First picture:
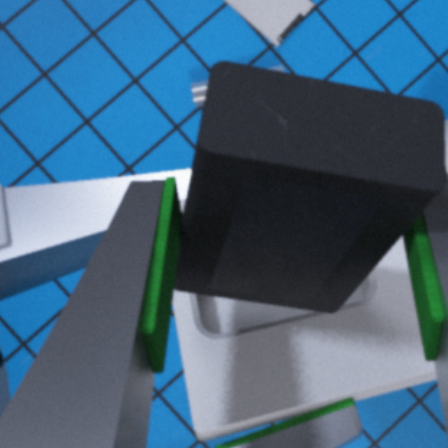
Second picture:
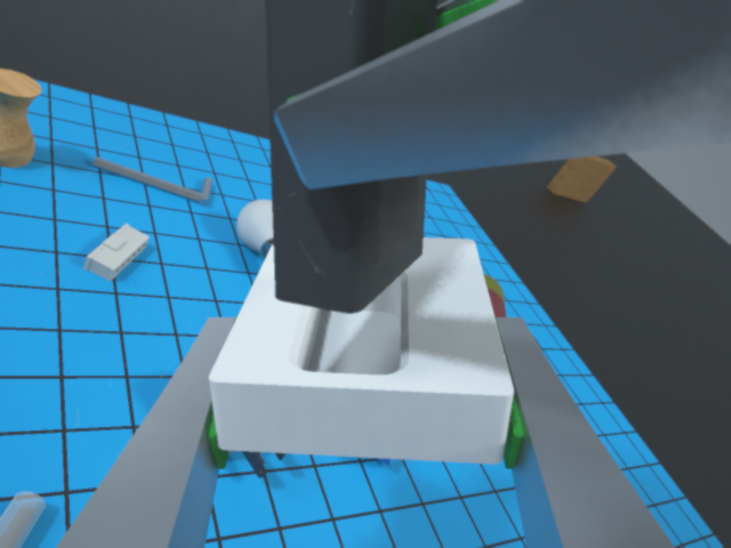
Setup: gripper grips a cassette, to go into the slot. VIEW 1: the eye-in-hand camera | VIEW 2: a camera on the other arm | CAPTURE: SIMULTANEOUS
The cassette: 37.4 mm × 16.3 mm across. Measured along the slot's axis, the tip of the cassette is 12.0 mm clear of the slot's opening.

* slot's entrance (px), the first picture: (281, 275)
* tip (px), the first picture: (260, 266)
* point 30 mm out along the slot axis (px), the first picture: (290, 228)
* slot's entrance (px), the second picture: (355, 310)
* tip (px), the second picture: (356, 273)
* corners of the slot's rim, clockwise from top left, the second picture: (321, 266), (401, 269), (400, 371), (293, 366)
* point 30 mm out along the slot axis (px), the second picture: (355, 173)
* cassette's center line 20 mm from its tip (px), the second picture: (358, 169)
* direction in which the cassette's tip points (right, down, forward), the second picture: [-0.02, 0.94, 0.34]
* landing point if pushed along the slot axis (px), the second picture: (356, 325)
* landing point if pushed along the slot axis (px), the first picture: (258, 283)

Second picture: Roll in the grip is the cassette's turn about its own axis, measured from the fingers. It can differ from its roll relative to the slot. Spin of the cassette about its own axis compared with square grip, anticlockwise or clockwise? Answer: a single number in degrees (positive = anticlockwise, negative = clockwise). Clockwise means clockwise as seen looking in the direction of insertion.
-7

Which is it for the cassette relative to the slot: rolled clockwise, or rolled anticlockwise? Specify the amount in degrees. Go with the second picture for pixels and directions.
19 deg clockwise

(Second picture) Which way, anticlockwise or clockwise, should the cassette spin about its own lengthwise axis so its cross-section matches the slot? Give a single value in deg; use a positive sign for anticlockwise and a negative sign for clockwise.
19

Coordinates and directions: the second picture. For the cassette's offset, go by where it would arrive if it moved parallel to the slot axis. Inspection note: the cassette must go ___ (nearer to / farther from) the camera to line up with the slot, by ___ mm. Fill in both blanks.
Farther from, 6 mm

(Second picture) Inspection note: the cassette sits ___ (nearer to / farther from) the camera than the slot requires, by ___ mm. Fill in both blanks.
Nearer to, 6 mm

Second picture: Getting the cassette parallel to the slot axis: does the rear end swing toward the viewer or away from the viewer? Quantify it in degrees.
8 deg toward

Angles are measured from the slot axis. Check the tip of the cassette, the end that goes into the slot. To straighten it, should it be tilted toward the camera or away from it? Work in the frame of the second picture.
Away from it
